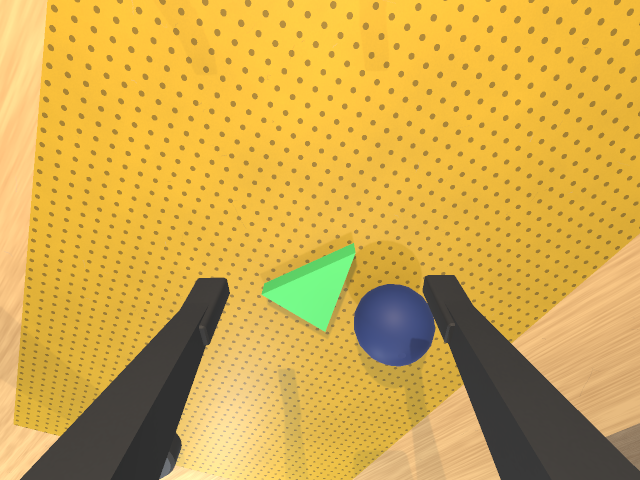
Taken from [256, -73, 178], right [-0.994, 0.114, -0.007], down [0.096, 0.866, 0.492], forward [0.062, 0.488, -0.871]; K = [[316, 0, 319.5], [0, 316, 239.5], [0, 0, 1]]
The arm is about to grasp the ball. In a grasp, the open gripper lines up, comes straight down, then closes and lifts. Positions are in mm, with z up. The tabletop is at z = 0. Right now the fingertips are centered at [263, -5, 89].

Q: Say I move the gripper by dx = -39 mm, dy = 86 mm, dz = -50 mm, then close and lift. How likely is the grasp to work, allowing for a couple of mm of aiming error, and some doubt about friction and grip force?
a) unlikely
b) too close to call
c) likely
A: b
